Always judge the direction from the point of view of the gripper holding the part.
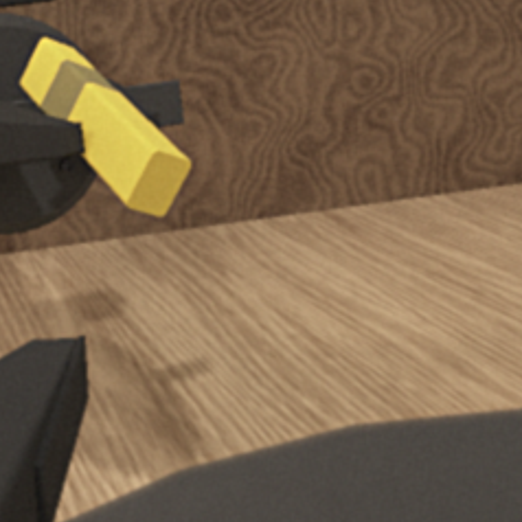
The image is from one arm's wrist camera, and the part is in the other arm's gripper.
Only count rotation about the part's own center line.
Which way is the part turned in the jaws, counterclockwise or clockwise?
counterclockwise

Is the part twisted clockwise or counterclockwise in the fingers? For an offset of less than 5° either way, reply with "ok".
counterclockwise
